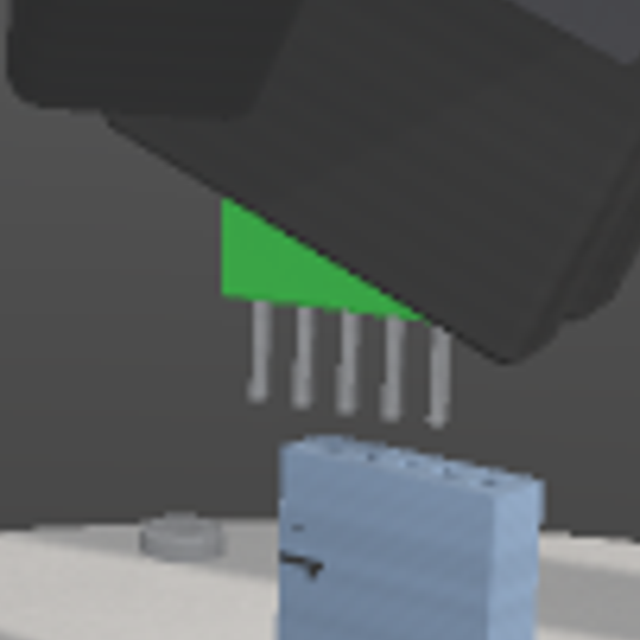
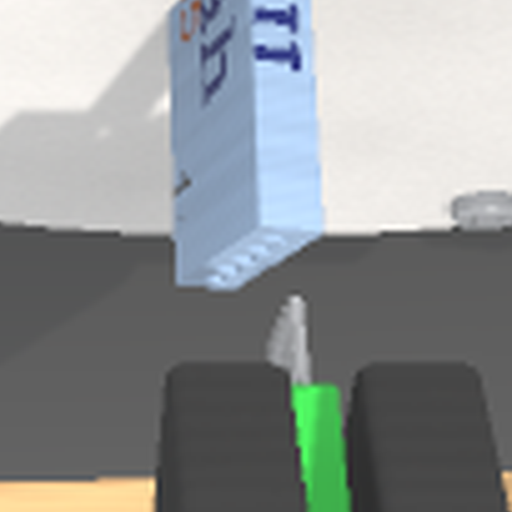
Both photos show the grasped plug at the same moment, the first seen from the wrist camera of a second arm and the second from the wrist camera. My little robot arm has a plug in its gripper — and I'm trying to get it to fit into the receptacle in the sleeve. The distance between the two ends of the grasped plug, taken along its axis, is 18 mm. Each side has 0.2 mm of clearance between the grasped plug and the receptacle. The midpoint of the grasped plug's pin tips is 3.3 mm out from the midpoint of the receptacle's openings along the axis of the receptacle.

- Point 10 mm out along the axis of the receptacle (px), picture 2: [253, 414]
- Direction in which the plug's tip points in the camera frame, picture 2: [-0.03, -0.92, 0.39]

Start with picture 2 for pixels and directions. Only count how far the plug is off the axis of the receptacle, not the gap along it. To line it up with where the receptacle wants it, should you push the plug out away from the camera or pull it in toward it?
Pull in

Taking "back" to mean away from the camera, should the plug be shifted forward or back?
forward

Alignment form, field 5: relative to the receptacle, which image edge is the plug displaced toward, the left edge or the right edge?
Right edge

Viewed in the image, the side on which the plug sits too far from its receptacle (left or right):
Right
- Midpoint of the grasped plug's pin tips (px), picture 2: [284, 319]

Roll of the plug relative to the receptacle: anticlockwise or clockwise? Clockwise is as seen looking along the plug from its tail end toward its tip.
Anticlockwise
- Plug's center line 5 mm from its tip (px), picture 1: [351, 320]
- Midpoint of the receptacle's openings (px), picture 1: [408, 463]
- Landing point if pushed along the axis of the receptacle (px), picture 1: [345, 468]
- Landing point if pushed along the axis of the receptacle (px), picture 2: [281, 270]
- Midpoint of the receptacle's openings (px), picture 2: [246, 259]
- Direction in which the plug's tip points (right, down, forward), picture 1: [0.01, 0.96, 0.27]
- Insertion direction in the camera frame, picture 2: [0.01, -0.93, 0.37]
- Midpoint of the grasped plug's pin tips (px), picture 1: [347, 410]
